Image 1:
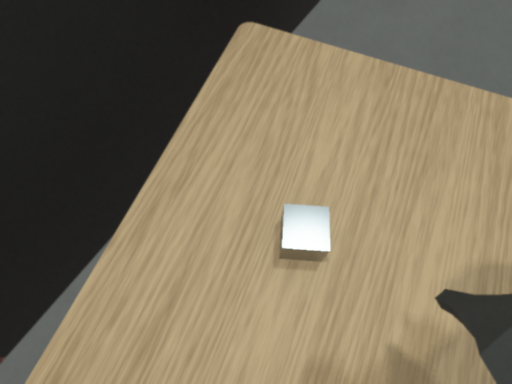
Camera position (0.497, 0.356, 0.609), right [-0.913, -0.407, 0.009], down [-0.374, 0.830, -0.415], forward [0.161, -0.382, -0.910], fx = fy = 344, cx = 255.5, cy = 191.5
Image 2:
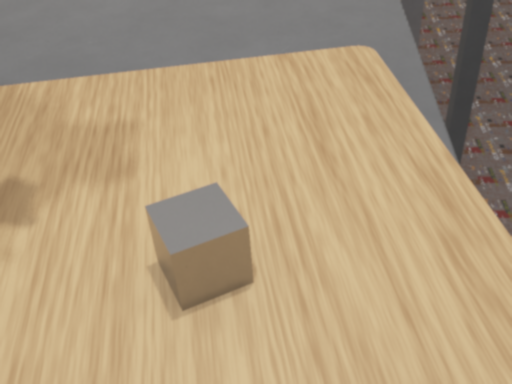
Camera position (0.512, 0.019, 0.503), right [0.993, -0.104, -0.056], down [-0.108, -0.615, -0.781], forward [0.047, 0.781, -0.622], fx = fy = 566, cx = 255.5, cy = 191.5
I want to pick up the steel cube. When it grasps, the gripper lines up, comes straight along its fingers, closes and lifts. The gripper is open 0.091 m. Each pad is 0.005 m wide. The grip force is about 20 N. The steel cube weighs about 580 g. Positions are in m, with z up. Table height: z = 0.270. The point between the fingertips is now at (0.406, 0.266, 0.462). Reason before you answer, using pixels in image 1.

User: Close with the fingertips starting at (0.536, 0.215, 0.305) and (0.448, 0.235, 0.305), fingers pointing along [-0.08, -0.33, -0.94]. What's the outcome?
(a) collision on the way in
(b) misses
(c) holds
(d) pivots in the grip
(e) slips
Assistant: Open fingertips: (274, 186) and (355, 240)
Their height above the table: 0.035 m
Way in: clear.
The fingers overlap it by 0.008 m from their tips.
They meet a corner or a slope.
That's too steep for friction to hold.
Answer: e
